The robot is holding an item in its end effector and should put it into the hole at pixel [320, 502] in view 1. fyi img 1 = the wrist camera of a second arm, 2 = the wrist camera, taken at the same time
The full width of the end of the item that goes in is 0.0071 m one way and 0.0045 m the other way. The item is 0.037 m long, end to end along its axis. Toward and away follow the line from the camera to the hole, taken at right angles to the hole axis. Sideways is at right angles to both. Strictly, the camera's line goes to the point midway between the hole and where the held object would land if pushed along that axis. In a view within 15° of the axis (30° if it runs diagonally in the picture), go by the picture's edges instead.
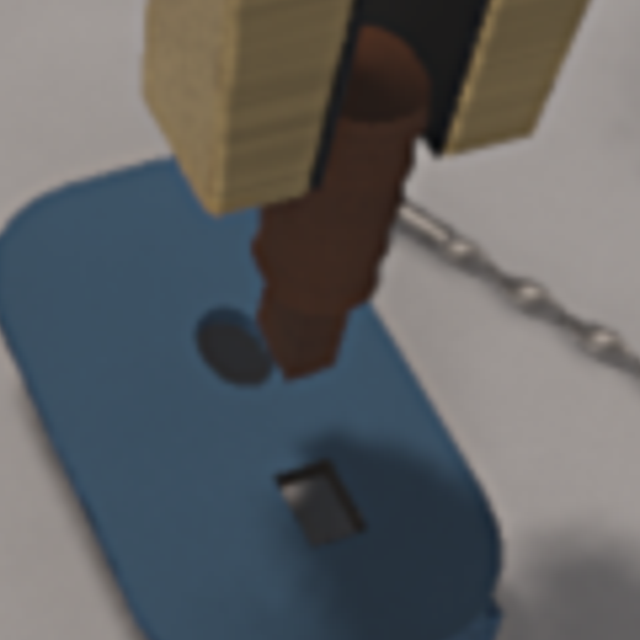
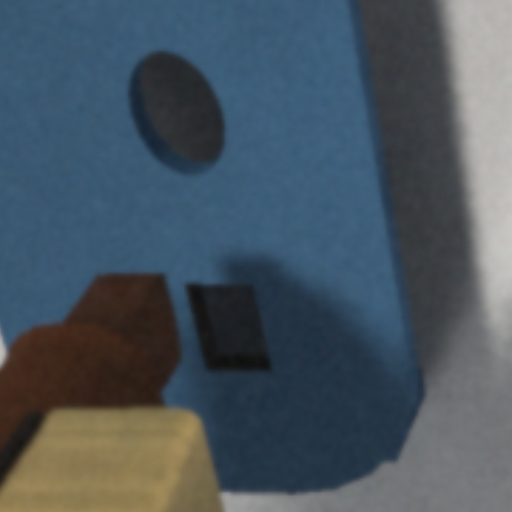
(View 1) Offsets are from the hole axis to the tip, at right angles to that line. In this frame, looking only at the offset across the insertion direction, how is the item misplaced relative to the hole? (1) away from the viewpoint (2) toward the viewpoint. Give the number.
1
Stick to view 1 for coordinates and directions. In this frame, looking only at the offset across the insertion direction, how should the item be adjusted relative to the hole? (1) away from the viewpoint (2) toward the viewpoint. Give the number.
2
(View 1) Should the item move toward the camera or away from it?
toward
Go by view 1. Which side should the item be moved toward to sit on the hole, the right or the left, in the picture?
right
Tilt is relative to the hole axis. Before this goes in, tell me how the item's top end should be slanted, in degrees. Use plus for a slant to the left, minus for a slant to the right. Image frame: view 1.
+2°
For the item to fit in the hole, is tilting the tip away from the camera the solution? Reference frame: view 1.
Yes
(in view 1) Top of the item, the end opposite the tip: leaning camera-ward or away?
Away
